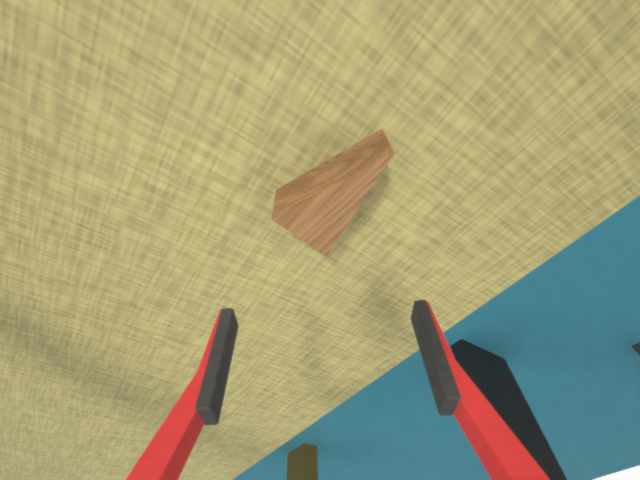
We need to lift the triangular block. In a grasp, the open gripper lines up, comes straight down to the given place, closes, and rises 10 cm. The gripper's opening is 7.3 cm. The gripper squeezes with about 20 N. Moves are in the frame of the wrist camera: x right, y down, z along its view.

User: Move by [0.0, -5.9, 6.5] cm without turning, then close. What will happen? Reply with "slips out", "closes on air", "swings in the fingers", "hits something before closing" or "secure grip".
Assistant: secure grip

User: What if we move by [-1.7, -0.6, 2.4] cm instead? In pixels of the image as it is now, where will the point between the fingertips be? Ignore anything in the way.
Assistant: [289, 290]

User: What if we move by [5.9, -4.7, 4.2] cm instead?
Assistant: [431, 208]

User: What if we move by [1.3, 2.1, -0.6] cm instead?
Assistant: [357, 368]

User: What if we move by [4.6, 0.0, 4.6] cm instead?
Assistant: [405, 294]
